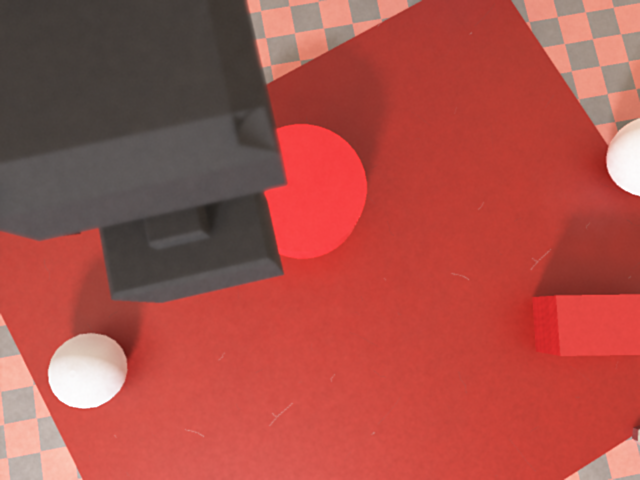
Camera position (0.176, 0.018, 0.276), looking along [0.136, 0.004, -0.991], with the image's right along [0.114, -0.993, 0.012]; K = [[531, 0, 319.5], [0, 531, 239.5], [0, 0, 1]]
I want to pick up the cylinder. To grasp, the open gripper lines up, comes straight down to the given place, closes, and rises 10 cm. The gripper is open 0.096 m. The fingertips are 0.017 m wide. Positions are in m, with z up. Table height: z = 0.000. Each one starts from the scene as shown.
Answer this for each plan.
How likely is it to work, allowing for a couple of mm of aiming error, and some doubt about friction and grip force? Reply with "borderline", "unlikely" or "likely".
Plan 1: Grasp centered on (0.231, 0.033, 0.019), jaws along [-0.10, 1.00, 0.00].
likely
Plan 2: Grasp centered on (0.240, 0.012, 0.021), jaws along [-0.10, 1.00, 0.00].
borderline
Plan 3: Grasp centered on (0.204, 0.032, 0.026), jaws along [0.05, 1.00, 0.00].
unlikely
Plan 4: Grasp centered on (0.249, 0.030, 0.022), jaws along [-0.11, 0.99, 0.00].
likely
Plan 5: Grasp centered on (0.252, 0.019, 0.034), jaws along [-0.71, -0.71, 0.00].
unlikely
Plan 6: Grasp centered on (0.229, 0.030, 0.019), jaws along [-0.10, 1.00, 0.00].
likely
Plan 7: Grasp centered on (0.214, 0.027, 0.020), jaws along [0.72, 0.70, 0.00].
likely
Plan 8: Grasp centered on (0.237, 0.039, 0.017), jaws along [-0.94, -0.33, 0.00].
likely
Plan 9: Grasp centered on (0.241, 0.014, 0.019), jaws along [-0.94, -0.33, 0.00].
likely
